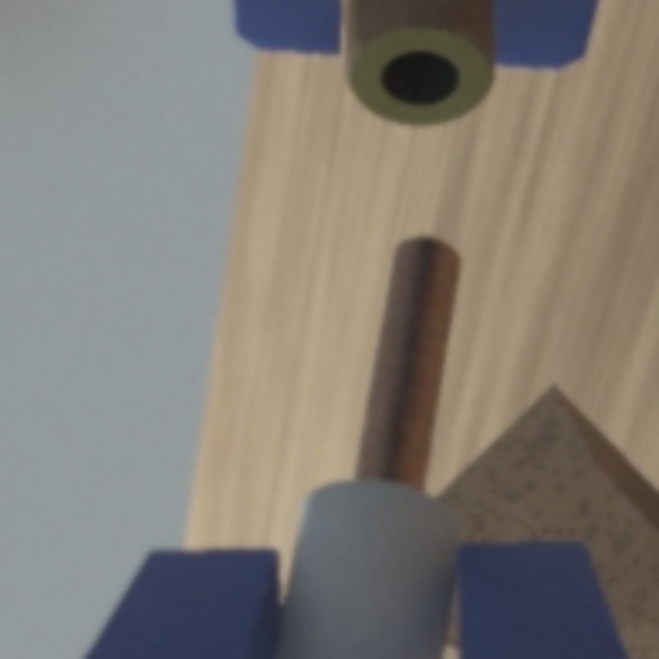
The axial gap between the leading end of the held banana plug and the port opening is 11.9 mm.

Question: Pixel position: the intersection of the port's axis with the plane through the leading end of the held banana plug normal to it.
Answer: [421, 236]
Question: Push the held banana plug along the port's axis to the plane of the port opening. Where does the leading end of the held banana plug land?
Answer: [427, 92]
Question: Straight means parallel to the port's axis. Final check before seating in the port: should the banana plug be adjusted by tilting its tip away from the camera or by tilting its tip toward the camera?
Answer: It should be adjusted by tilting its tip 2.2° away from the camera.
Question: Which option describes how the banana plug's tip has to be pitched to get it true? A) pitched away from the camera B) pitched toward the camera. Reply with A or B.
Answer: A
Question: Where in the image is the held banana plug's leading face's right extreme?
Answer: [453, 252]
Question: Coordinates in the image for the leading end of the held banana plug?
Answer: [429, 249]
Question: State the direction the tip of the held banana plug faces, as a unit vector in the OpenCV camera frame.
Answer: [0.13, -0.90, 0.42]
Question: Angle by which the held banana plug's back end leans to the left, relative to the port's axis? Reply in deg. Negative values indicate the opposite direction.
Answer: 8.7
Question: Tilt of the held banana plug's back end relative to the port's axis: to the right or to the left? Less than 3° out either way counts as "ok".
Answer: Left
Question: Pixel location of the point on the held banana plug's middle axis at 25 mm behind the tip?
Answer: [362, 635]
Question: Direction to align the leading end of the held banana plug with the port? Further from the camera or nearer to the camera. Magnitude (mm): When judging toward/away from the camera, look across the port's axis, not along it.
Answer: Nearer, 1.3 mm
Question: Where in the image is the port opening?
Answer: [420, 78]
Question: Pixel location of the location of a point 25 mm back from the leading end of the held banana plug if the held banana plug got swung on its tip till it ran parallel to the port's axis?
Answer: [433, 631]
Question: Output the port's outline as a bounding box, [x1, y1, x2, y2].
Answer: [380, 50, 459, 105]
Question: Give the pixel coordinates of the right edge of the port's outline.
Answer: [459, 78]
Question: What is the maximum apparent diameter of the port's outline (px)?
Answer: 79 px
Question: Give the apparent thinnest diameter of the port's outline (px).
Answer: 55 px
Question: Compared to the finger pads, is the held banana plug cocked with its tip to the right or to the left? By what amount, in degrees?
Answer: Right, 8.7°
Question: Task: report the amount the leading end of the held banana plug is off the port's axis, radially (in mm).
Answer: 1.3 mm
